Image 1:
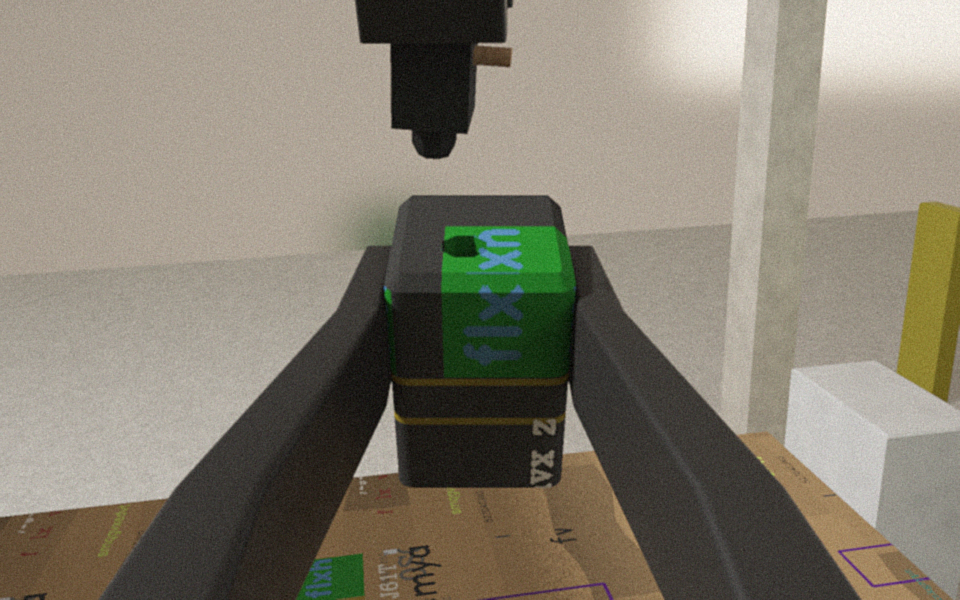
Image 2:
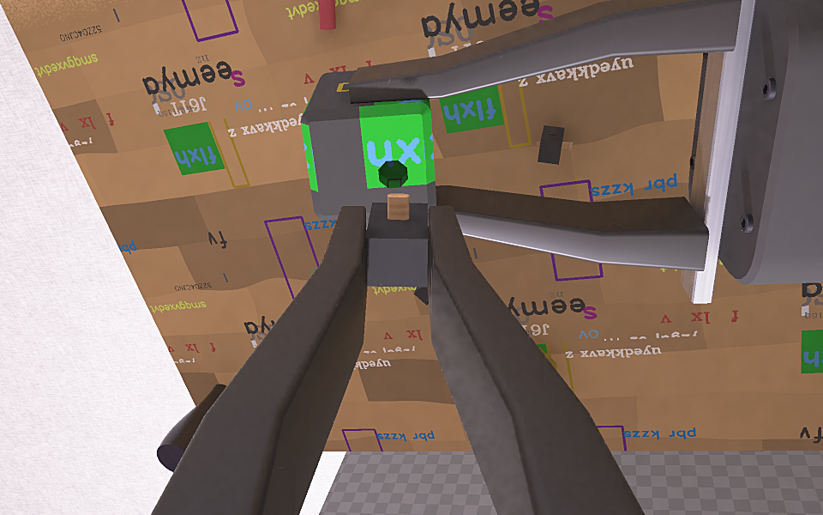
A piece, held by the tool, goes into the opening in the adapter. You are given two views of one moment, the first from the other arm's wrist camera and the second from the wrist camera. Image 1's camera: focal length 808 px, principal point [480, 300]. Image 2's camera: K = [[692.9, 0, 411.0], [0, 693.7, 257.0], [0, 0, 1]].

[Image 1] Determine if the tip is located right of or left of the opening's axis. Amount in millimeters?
4.6 mm left
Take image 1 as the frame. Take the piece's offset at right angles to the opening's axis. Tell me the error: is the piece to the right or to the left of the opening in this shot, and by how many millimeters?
To the left, 4.6 millimeters
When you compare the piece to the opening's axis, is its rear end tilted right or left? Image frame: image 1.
right
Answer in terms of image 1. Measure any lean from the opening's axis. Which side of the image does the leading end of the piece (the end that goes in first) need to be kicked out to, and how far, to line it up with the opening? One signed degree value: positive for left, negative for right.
-2.8°
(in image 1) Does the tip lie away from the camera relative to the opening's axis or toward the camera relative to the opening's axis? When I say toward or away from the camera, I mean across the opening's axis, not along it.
toward
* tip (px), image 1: [434, 153]
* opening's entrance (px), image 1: [464, 246]
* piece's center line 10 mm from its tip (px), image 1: [435, 90]
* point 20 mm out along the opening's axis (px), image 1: [462, 133]
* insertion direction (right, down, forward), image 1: [0.00, 0.84, 0.54]
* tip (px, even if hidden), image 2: [400, 216]
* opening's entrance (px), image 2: [393, 174]
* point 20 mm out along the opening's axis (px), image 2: [391, 204]
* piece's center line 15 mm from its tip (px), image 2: [398, 240]
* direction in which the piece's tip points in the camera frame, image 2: [0.02, -0.42, 0.91]
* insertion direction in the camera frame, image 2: [-0.01, -0.46, 0.89]
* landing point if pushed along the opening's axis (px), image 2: [401, 189]
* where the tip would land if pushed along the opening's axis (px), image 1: [437, 251]
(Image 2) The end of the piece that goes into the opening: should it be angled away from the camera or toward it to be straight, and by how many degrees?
Toward the camera, 2.6°
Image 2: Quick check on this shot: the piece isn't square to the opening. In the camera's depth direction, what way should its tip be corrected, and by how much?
Toward the camera, 2.6°
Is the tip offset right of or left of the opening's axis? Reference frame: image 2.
right
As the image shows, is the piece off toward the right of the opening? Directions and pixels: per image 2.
Yes
